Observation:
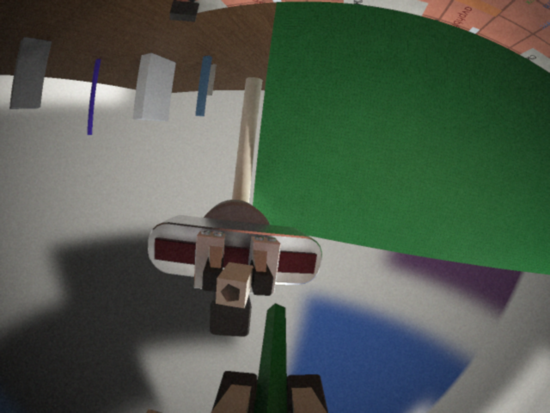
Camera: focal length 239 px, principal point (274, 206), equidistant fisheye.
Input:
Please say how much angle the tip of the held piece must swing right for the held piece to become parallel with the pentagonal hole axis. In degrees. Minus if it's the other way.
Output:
0
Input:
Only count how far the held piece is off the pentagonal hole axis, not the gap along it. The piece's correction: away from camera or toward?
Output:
Toward the camera.
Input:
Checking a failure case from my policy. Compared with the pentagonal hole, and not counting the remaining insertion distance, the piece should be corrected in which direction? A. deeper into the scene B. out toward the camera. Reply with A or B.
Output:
B
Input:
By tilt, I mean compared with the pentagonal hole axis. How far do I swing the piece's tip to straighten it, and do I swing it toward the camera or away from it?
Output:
2°, away from the camera
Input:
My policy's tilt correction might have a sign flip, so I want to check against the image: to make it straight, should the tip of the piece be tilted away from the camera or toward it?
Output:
The tip should be tilted away from the camera.
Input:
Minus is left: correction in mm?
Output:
-22.1 mm
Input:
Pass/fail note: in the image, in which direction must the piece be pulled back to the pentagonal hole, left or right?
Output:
Left
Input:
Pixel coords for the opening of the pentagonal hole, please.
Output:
(230, 293)
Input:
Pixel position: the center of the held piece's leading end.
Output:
(276, 310)
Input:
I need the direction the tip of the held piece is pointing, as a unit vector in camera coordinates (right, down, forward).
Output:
[0.03, -0.07, 1.00]
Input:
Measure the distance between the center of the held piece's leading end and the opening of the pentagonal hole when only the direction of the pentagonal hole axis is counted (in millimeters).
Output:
0.3 mm
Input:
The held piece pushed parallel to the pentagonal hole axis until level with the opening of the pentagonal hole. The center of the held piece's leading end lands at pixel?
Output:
(276, 310)
